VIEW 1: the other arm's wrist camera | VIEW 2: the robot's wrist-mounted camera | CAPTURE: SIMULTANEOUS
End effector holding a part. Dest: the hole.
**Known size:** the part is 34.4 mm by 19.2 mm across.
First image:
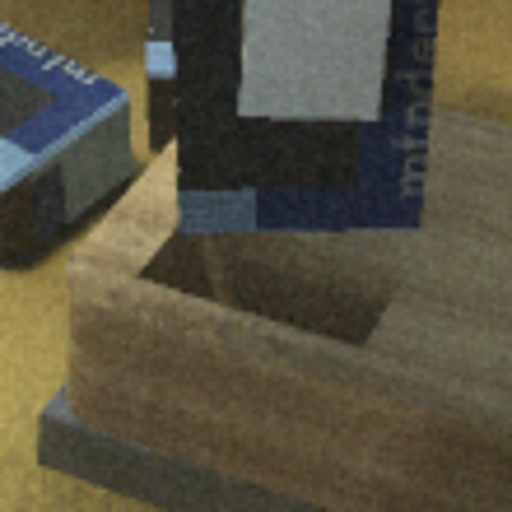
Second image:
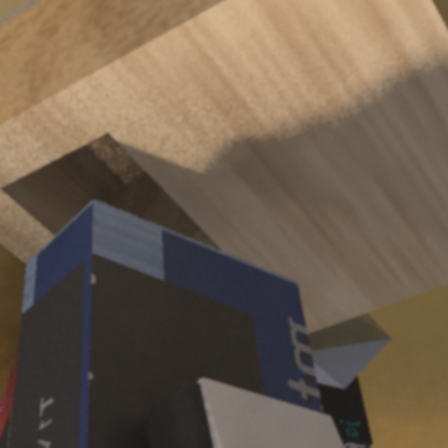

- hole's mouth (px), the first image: (274, 274)
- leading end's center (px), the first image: (296, 192)
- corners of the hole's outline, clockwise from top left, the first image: (193, 206), (409, 270), (362, 348), (135, 277)
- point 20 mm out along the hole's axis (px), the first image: (282, 162)
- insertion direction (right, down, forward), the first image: [-0.08, 0.88, 0.47]
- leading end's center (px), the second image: (159, 266)
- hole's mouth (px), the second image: (115, 221)
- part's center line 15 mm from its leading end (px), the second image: (164, 366)
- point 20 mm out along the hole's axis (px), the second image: (130, 334)
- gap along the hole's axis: 11.1 mm
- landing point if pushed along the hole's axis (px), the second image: (148, 207)
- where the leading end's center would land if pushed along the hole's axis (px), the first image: (291, 253)

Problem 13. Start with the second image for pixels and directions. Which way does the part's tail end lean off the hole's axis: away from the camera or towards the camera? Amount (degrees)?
away, 3 deg

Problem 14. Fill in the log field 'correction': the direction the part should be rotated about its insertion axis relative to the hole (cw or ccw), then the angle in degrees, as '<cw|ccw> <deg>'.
cw 25

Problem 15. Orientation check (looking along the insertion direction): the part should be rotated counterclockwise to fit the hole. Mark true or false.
False

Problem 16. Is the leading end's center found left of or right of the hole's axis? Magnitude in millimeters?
right, 5.6 mm

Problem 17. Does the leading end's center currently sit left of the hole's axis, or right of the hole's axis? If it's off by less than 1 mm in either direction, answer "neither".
right

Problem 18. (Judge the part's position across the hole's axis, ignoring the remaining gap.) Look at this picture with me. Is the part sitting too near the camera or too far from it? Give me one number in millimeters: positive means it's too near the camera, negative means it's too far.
+2.4 mm

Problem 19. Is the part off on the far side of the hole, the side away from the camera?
No

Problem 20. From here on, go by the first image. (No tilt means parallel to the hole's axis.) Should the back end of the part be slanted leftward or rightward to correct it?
It should be slanted rightward.

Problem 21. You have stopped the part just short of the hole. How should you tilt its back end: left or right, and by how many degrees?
Right, 3°
